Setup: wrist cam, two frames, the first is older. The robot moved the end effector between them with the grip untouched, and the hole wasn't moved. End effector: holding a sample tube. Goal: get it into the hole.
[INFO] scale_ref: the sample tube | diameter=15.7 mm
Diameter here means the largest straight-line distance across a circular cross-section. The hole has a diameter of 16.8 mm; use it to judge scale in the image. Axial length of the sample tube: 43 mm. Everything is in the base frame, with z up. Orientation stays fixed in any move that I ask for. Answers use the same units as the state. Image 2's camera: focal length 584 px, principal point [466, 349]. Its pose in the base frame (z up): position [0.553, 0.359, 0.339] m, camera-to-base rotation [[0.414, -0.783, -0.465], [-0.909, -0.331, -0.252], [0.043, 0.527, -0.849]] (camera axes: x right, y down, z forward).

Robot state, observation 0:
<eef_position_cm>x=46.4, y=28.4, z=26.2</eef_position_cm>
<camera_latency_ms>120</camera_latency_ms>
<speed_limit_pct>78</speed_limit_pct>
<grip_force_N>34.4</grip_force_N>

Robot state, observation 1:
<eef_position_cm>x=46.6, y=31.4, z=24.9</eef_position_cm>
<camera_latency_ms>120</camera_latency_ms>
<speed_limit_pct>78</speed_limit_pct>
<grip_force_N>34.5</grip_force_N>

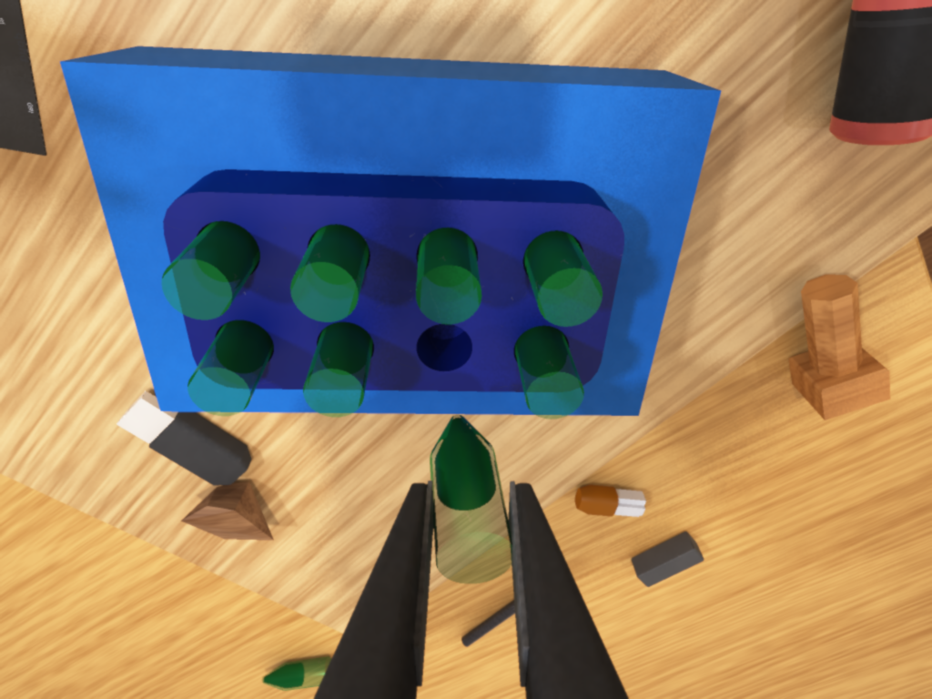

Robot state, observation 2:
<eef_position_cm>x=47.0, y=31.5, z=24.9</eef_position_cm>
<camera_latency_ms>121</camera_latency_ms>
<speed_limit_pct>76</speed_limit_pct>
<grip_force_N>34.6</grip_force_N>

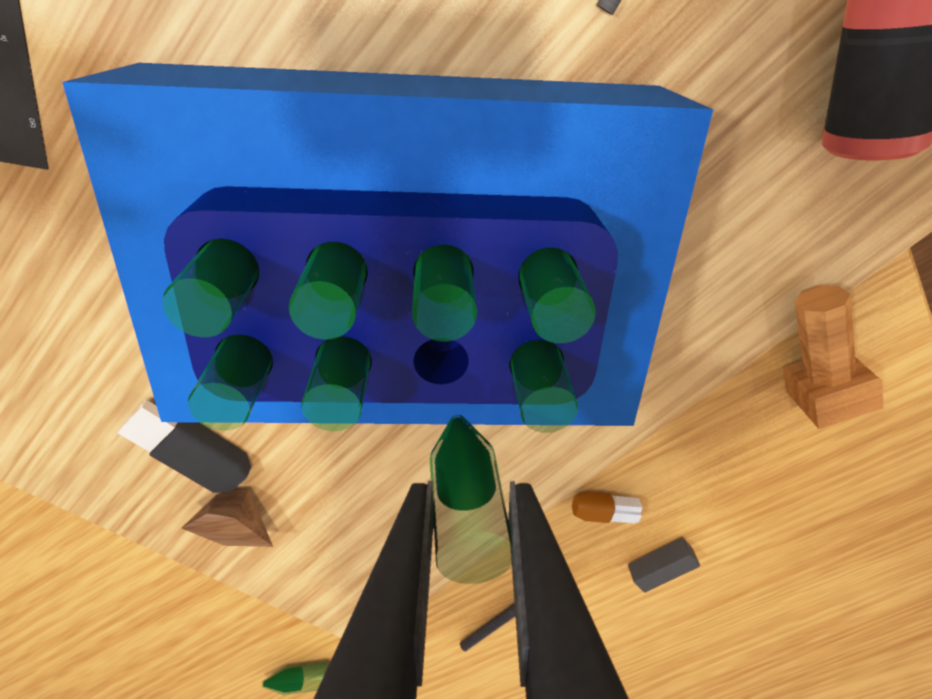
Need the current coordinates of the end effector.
x=47.0, y=31.5, z=24.9
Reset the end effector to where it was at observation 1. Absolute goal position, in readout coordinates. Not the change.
x=46.6, y=31.4, z=24.9
